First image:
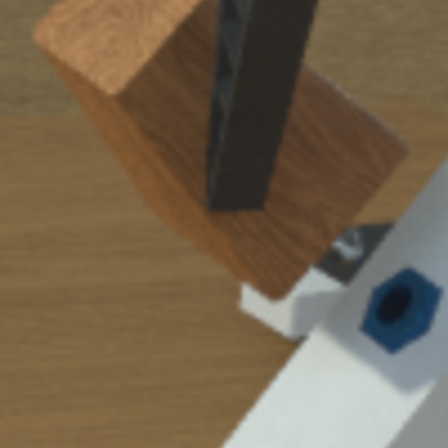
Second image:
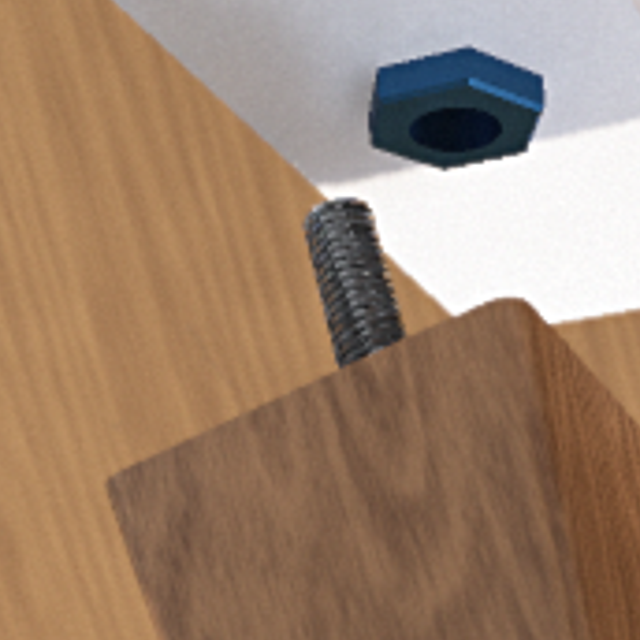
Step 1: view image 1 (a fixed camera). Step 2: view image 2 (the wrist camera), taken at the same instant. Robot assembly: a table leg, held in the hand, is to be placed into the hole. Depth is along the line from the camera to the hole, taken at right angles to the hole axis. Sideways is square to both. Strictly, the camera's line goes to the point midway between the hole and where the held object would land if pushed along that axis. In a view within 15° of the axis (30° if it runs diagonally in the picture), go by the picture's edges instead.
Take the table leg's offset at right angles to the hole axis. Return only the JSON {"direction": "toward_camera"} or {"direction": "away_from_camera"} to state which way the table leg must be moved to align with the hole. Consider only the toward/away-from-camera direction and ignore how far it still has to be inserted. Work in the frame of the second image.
{"direction": "toward_camera"}
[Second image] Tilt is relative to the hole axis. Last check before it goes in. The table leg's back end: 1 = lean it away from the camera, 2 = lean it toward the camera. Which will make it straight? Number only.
1
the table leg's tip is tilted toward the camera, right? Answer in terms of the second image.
no
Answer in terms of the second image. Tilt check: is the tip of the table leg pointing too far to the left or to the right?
left
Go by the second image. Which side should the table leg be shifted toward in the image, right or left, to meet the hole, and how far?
Right, 10 mm
